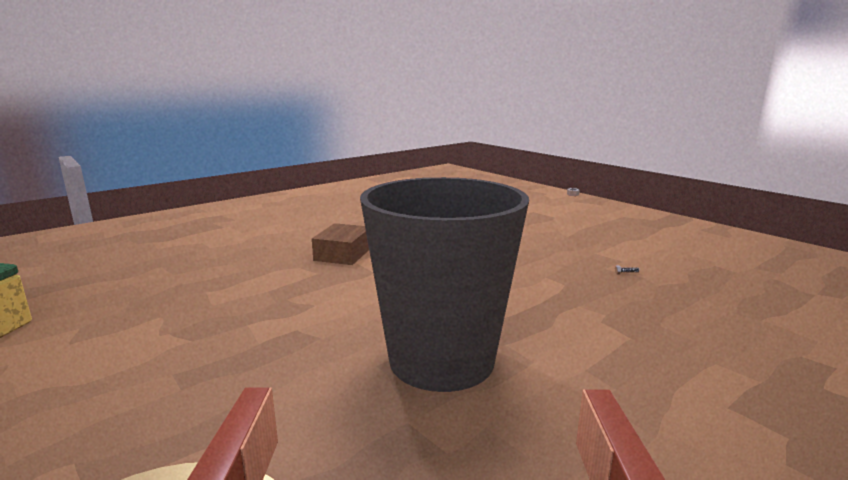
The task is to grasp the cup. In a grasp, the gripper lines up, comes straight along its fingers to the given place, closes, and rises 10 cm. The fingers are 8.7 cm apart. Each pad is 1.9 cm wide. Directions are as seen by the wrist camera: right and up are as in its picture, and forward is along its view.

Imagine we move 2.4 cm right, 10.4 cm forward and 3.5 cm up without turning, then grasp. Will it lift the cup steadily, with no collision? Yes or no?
No

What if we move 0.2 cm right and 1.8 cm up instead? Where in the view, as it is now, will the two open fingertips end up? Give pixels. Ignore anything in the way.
(280, 352) and (584, 353)

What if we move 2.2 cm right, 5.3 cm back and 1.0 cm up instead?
(313, 458) and (789, 462)
